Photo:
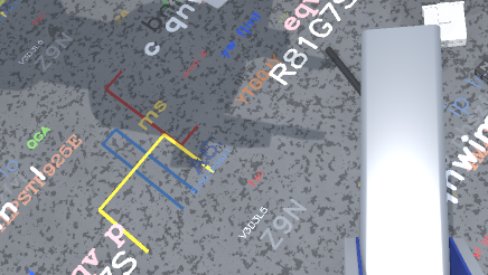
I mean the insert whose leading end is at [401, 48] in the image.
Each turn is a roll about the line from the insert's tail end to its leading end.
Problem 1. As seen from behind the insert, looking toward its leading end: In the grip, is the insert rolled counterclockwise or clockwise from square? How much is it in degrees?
counterclockwise, 9.6°
